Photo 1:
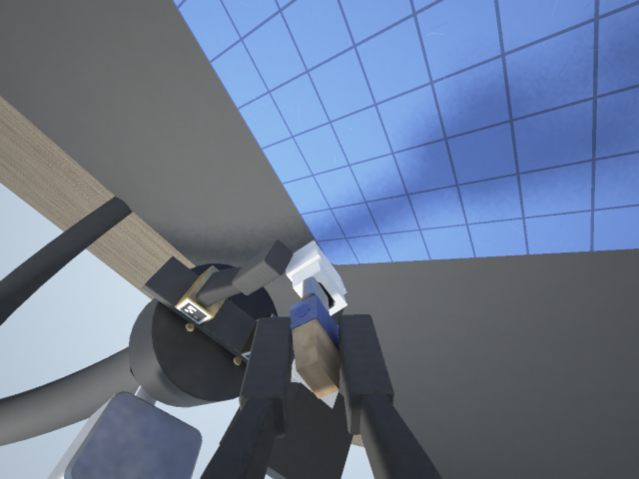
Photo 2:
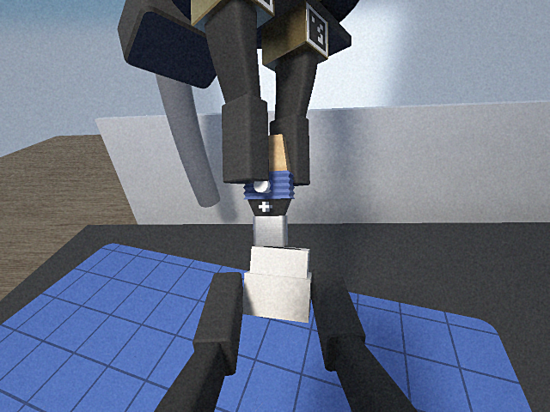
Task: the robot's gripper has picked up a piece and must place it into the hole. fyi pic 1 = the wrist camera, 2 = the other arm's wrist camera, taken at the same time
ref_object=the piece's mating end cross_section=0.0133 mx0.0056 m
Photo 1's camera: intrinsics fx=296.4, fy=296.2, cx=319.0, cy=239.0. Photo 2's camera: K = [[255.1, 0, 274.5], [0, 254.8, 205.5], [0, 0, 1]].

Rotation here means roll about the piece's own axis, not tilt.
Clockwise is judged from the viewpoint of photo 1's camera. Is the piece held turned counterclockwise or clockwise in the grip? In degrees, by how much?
Counterclockwise, 28°
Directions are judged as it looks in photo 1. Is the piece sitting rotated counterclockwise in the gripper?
Yes
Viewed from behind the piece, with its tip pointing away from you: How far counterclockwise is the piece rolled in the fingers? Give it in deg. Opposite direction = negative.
28
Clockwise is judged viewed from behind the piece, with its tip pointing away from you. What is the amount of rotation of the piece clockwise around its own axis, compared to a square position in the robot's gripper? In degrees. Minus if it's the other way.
-28
